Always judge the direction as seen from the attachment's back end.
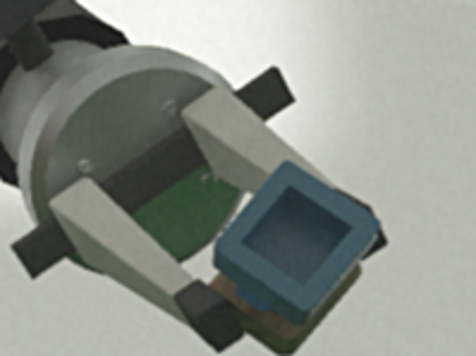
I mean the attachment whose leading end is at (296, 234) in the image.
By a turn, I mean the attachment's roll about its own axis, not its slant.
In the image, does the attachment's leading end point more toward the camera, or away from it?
Toward
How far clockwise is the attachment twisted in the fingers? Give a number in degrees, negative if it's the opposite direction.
17
